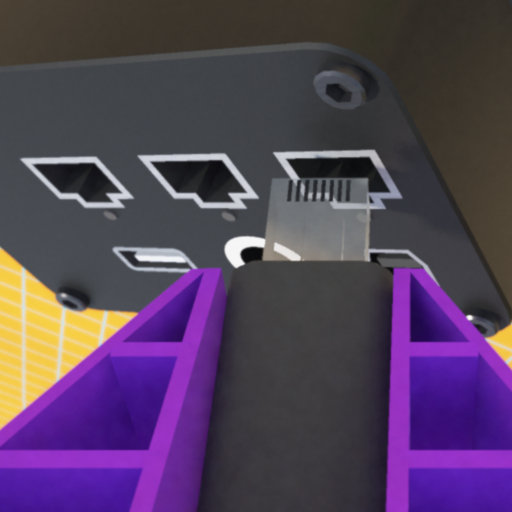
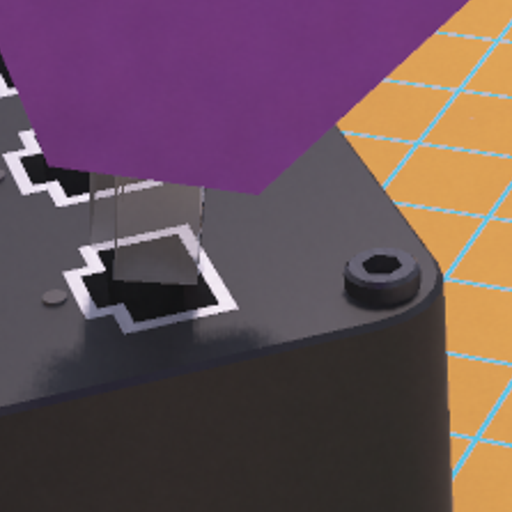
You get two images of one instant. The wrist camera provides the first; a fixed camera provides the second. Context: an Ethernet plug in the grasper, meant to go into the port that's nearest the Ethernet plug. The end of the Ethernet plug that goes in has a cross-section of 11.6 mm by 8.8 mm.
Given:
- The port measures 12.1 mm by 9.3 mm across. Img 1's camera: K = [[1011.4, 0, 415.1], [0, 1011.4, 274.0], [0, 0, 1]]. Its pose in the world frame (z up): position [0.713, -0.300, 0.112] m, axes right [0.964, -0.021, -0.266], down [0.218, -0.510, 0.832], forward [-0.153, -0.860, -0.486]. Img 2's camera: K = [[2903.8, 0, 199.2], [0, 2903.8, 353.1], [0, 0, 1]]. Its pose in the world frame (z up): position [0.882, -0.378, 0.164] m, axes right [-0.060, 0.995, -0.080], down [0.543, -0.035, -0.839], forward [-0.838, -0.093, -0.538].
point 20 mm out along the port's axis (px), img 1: (286, 310)
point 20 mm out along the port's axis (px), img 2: (134, 57)
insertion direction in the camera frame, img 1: [0.27, -0.83, 0.49]
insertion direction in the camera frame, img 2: [0.08, 0.84, 0.54]
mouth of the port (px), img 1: (338, 175)
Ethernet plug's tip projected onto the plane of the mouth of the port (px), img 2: (164, 272)
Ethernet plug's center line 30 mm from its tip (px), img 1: (306, 406)
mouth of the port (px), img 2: (156, 277)
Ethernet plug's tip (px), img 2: (160, 232)
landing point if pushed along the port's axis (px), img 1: (331, 171)
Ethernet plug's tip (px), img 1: (322, 195)

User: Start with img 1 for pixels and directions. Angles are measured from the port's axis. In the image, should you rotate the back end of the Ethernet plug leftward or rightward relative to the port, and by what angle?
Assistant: Leftward, 13°

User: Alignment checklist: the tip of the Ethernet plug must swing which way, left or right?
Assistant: right

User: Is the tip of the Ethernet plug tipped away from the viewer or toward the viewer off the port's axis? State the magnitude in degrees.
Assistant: away, 11 degrees

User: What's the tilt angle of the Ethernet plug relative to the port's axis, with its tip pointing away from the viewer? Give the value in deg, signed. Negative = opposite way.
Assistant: 11
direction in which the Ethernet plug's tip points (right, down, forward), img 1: [0.00, -0.79, 0.61]

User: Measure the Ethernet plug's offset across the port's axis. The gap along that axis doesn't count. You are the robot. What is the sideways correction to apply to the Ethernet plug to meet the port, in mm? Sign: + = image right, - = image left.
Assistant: +1.0 mm

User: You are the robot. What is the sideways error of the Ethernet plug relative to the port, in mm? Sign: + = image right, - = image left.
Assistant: -1.0 mm

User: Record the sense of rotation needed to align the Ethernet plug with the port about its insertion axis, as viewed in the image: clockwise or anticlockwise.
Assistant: anticlockwise

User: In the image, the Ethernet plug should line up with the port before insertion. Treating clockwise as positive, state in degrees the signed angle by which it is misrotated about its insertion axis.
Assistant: +20°
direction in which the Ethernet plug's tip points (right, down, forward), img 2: [-0.03, 0.66, 0.75]

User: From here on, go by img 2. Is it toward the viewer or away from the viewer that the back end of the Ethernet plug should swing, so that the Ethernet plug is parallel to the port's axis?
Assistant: away

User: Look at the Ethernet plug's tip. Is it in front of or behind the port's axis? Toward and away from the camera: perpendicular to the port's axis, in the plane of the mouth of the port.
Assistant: behind

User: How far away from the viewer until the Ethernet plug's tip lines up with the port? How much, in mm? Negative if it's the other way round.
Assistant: -0.8
